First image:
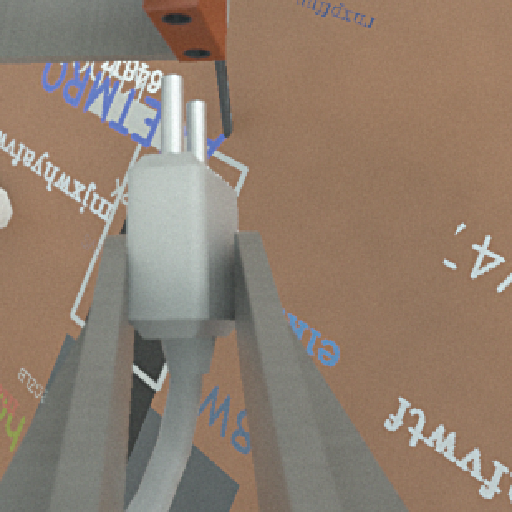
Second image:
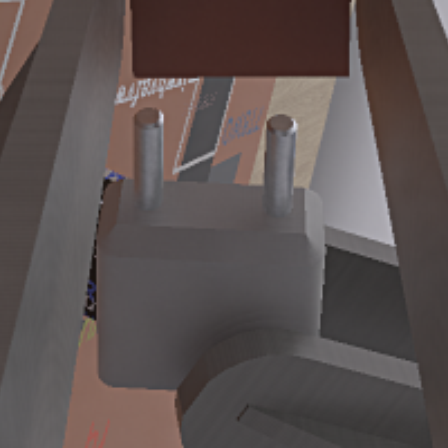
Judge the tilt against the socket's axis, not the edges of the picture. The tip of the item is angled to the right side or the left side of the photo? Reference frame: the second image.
It is angled to the right side.
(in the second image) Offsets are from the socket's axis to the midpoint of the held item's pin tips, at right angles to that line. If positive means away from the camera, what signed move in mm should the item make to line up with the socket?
+1.1 mm
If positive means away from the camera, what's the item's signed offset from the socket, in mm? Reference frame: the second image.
-1.1 mm
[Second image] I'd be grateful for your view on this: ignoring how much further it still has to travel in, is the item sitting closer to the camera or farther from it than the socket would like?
closer
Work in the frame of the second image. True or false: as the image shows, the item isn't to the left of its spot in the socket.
False
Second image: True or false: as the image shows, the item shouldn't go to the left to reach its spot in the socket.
True
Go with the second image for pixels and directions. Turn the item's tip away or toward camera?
away
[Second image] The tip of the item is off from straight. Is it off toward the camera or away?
toward
